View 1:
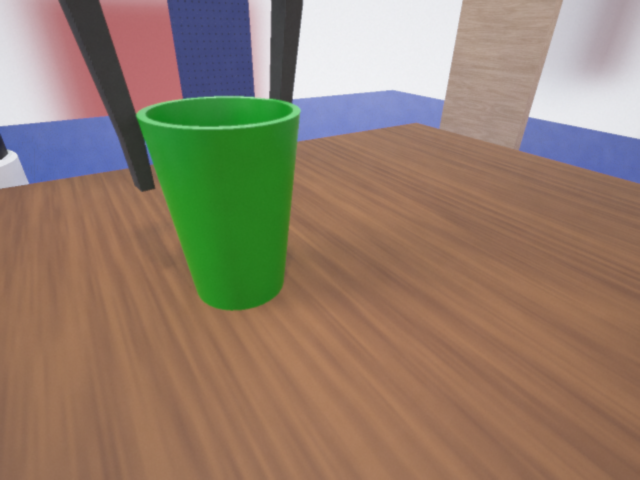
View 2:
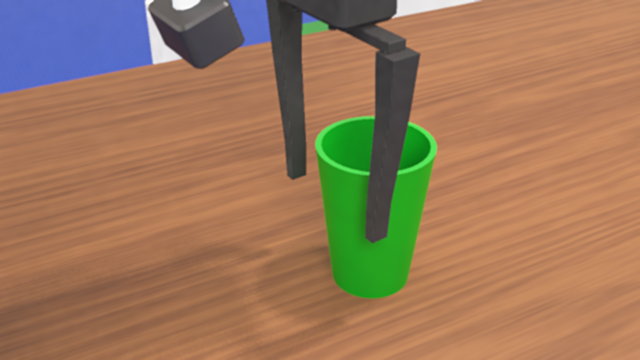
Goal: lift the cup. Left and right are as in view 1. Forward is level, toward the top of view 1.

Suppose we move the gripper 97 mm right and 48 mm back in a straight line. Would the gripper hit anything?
Yes
